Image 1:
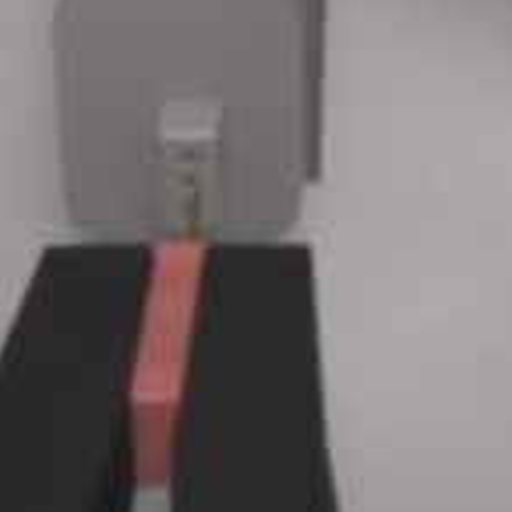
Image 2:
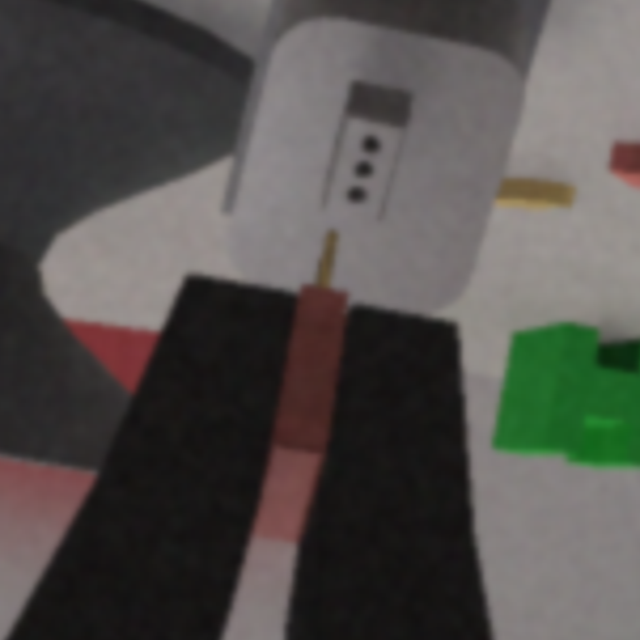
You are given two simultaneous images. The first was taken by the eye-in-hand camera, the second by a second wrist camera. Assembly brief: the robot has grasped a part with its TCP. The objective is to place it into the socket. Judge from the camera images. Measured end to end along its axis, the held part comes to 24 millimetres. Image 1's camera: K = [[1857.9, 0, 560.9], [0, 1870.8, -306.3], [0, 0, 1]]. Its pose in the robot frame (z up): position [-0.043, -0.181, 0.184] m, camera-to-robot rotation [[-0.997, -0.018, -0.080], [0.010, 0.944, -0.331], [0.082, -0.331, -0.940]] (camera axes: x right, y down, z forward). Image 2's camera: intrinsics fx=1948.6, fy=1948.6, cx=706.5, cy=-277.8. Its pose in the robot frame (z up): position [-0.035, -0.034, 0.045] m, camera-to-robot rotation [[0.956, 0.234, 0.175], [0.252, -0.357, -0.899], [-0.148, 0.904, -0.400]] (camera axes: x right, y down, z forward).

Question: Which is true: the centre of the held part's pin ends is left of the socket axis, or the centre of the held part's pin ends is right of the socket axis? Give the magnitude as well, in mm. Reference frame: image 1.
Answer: 1.1 mm right
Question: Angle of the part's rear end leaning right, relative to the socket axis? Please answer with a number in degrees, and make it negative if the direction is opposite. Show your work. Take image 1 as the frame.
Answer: Tip at [196, 218]
20 mm back along its center line: [165, 406]
If it were straight, that would be at [165, 406]
The difference has a component of 0.0 px left
At about 14.2 px/mm, that's 0.0 / 14.2 = 0.0 mm
Its rear end leans asin(0.0 / 20) = 0° that way
Final answer: 0
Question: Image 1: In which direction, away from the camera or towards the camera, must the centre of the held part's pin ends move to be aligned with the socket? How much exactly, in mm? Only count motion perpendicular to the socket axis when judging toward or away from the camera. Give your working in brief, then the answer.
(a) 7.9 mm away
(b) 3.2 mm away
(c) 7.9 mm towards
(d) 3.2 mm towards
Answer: Image 1: tip at [196, 218], socket at [189, 183]
Image 2: tip at [325, 260], socket at [363, 169]
Let g be the gap along the axis, d the offset away from image 1's camera, and s the offset to the right in image 1
s ≈ 1.1 mm
In image 1 it looks 2.6 mm out along the axis: 0.63 g + 0.77 d = 2.6
In image 2 it looks 7.1 mm out along the axis: 0.61 g - 0.77 d - 0.21 s = 7.1
Solving: g = 8.0 mm, d = -3.2 mm
Final answer: b
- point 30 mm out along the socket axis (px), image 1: [140, 459]
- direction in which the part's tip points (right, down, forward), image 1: [-0.07, -0.41, 0.91]
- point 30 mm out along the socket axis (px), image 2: [321, 449]
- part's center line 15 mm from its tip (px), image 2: [301, 402]
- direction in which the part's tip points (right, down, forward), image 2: [-0.07, -0.41, 0.91]
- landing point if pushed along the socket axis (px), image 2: [336, 194]
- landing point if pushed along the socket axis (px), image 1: [207, 155]
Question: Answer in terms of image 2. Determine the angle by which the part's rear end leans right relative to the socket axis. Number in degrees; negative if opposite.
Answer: 0
